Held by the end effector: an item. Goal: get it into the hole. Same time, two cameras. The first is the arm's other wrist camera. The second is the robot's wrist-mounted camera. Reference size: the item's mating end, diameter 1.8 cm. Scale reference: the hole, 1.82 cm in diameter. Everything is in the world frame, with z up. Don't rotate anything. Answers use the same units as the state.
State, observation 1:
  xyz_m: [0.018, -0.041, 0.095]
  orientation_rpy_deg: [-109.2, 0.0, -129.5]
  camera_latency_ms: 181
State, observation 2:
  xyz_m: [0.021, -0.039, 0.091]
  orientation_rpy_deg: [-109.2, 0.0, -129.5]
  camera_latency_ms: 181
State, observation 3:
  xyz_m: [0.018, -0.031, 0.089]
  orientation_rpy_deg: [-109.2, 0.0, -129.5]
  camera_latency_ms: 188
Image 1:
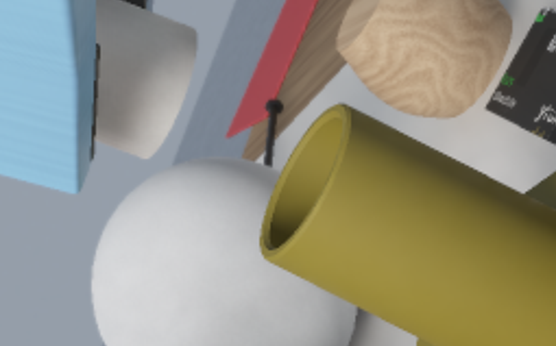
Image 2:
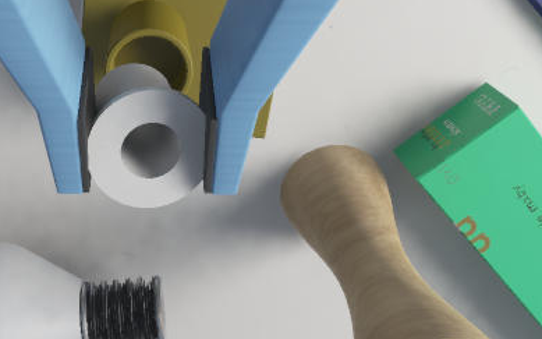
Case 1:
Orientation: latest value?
[-109.2, 0.0, -129.5]
